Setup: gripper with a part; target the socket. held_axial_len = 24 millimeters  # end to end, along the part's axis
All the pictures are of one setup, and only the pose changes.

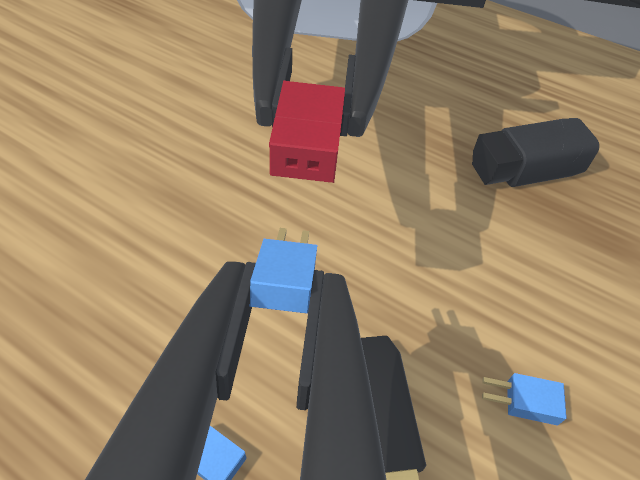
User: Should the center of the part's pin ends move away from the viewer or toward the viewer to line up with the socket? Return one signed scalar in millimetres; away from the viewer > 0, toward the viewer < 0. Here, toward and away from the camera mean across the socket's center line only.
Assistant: -4.5

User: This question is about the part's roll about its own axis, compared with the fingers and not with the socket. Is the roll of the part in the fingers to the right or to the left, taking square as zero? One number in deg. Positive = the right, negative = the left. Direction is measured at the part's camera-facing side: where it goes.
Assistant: 0

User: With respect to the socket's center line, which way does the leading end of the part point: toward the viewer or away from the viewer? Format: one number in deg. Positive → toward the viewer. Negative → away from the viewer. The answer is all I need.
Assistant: -20

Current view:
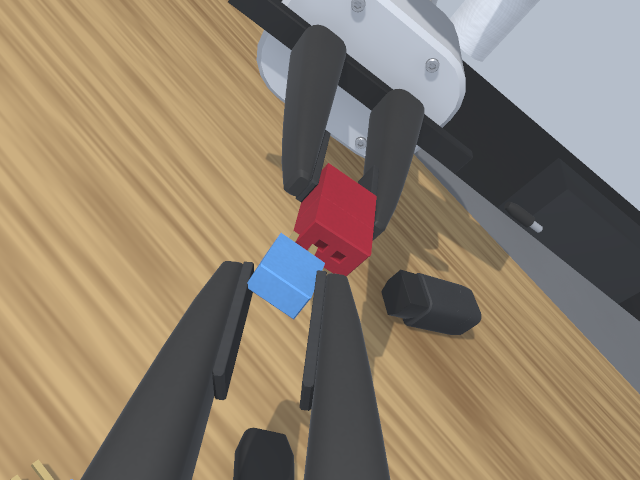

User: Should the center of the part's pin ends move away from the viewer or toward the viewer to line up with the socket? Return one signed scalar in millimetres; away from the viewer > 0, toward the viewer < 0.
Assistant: +3.0

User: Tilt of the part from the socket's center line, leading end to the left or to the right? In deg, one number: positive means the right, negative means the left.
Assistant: +6

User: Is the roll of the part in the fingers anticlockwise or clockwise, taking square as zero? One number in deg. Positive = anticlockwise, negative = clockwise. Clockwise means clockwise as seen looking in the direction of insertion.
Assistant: -28

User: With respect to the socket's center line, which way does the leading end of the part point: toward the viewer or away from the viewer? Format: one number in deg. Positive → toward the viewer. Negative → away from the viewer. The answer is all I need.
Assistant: -16

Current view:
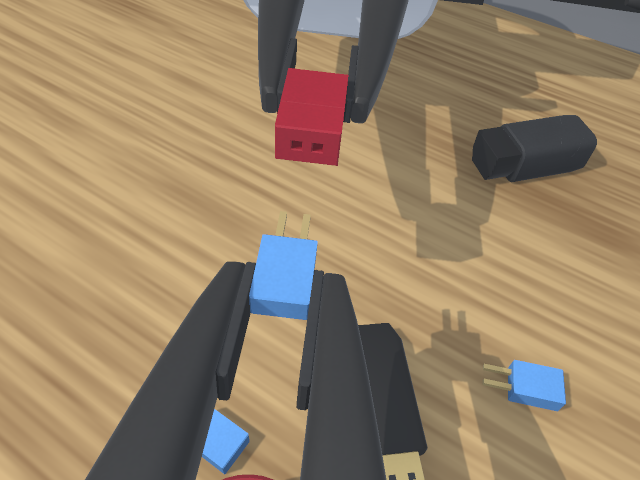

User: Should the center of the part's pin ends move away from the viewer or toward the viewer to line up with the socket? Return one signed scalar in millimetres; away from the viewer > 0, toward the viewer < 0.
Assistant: 0.0

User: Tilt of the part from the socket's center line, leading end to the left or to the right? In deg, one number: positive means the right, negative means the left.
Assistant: 0

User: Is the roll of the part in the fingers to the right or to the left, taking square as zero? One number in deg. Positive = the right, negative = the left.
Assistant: 0

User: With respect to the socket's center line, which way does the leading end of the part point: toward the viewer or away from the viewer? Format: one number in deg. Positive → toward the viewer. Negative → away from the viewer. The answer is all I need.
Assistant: 0

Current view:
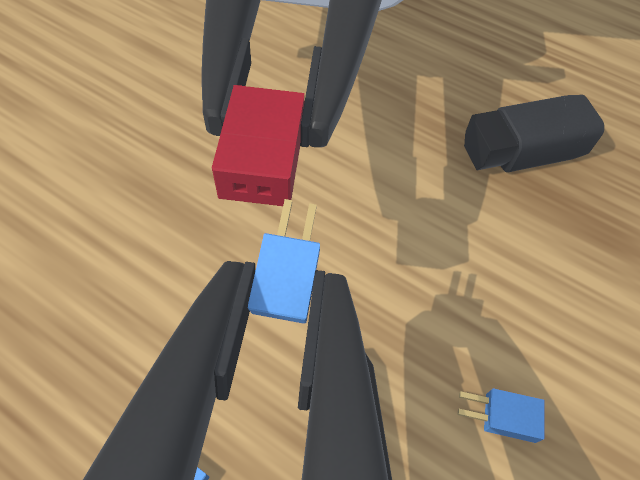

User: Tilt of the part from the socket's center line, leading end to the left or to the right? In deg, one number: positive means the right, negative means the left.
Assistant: +2

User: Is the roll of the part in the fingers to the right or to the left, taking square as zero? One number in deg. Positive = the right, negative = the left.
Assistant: 0

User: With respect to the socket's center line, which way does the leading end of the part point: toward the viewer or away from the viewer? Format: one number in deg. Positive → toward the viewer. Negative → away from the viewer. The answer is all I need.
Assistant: +14

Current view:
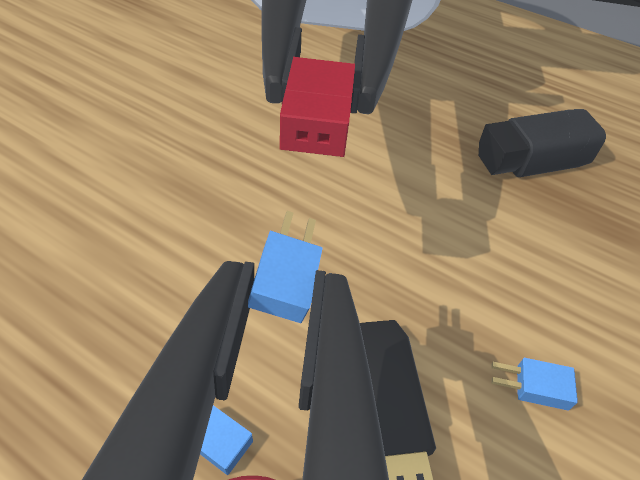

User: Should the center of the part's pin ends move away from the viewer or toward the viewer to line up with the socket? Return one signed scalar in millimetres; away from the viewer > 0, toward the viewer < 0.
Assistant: -4.7

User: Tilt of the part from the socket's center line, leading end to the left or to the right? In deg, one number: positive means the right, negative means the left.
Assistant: +4

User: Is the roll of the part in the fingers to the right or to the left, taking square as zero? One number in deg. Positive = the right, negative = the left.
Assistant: +13

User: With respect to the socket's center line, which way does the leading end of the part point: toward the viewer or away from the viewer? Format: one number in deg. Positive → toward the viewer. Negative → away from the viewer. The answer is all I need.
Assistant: -2

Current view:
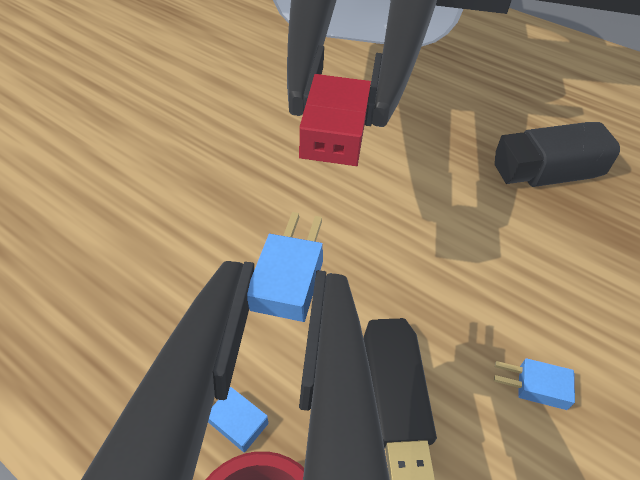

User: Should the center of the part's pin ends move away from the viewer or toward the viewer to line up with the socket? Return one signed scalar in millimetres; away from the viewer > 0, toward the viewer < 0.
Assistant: +6.0

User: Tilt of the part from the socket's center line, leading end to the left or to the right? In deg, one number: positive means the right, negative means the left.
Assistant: +5

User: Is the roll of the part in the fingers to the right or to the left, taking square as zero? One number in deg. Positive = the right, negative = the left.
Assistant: -5

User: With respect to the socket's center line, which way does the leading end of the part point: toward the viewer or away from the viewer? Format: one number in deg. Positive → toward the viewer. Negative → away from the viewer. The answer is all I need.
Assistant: +1

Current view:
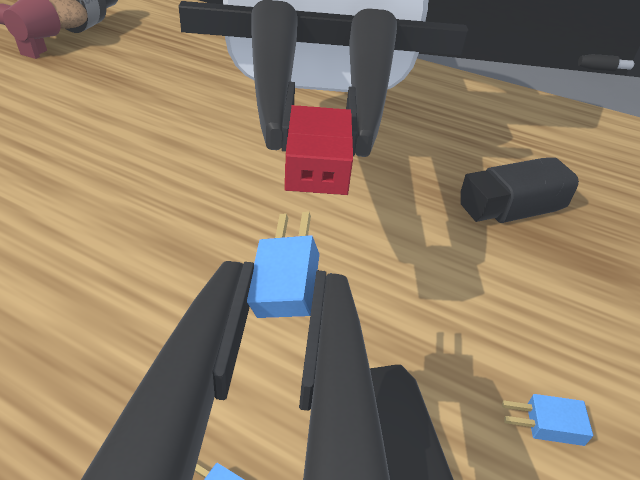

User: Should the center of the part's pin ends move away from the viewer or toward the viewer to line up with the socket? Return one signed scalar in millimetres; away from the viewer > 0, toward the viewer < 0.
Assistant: +1.1

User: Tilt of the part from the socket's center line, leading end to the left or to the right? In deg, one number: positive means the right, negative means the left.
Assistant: +4

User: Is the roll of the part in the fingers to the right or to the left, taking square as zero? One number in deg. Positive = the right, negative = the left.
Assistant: -17

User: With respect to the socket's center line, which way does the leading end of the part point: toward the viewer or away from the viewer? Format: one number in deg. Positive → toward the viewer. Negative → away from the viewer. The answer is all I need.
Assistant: +9

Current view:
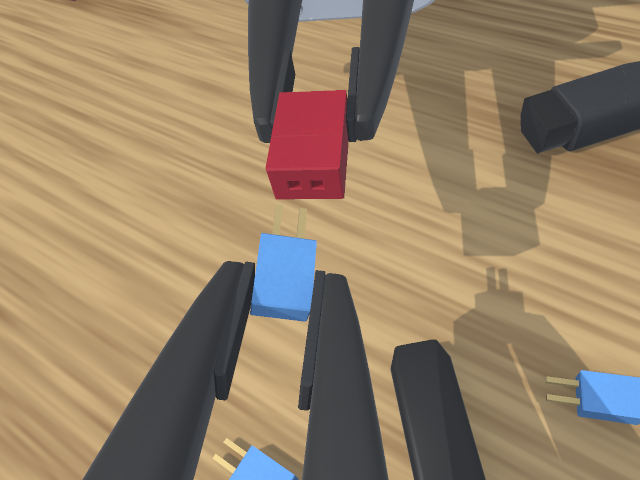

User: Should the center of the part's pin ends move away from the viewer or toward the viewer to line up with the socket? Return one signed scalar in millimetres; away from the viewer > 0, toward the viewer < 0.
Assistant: -0.3

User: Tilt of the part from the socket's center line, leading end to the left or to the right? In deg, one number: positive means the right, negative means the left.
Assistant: -2

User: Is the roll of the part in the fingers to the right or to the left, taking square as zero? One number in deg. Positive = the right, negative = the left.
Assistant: +7

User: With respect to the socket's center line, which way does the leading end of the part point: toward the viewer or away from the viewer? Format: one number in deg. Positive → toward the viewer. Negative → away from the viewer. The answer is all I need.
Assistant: +3
